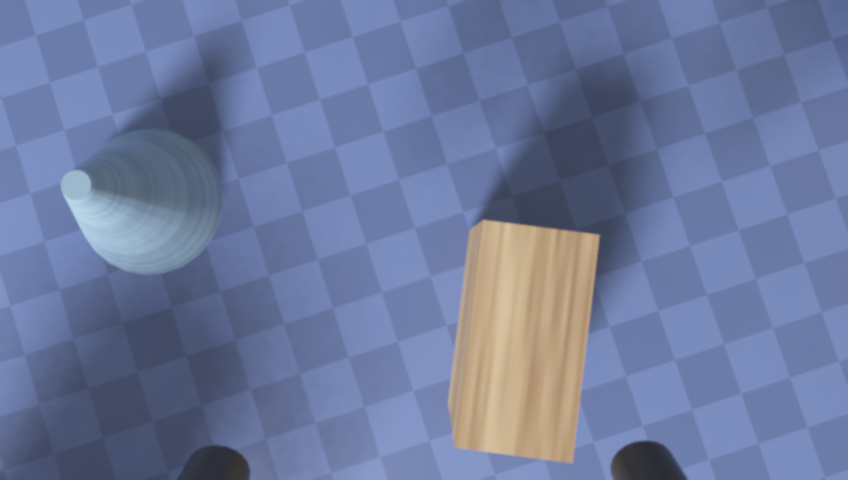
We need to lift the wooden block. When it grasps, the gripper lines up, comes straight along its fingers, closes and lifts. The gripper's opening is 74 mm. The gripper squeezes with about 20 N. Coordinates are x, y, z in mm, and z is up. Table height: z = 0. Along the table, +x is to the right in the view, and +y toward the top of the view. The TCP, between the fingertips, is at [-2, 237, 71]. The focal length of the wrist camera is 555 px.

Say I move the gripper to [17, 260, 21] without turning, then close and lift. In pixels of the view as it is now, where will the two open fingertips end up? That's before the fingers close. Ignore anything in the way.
[367, 326] and [616, 323]

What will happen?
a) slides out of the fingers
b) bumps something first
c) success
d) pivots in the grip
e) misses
c

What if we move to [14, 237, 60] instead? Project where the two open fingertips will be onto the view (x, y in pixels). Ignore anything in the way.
[336, 451] and [665, 448]

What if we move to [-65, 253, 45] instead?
[37, 363] and [327, 359]

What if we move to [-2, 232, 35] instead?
[292, 435] and [566, 432]
